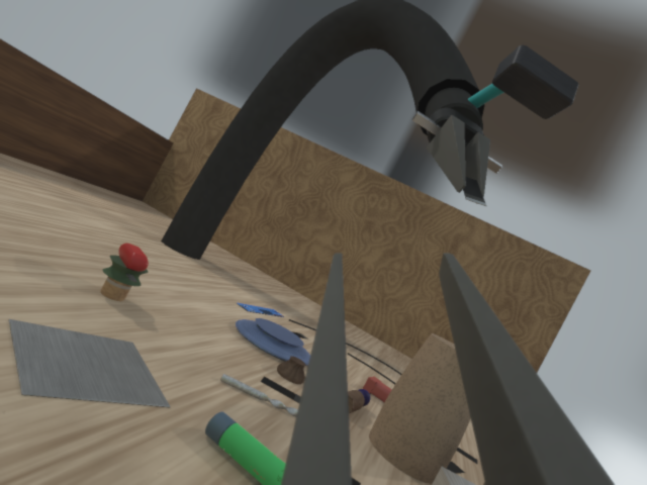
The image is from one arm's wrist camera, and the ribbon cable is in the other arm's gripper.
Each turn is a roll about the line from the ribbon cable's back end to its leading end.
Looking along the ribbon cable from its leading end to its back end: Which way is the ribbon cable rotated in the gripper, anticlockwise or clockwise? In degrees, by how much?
Anticlockwise, 12°
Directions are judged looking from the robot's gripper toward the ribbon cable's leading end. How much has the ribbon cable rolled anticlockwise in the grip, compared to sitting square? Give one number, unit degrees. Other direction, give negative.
-12
